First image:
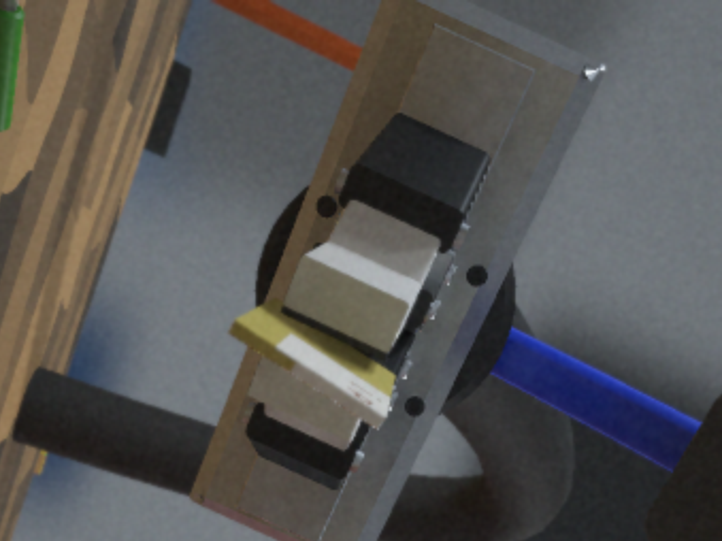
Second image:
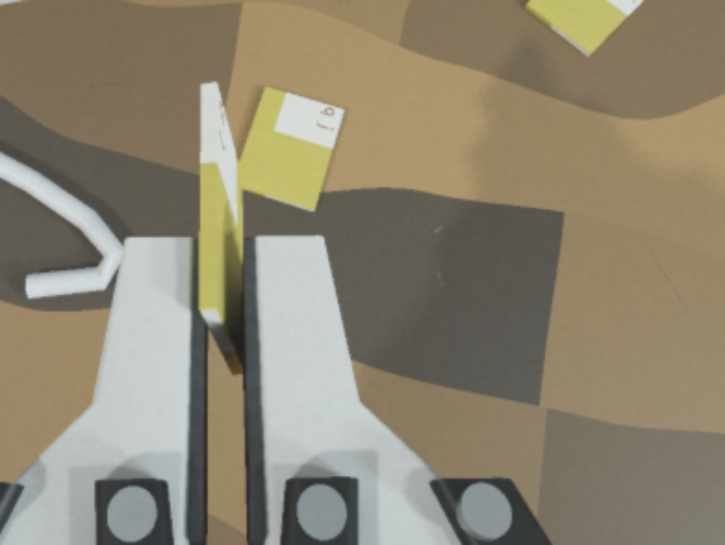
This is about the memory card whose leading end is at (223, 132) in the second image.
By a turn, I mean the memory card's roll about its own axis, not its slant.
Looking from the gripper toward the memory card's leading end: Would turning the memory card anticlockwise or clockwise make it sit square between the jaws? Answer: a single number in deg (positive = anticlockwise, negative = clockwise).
-9

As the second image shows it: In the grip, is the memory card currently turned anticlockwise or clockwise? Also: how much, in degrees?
Anticlockwise, 9°

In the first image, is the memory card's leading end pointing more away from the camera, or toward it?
Toward

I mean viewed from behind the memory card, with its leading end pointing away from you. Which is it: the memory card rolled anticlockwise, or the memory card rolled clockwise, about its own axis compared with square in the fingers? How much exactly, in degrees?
Anticlockwise, 9°
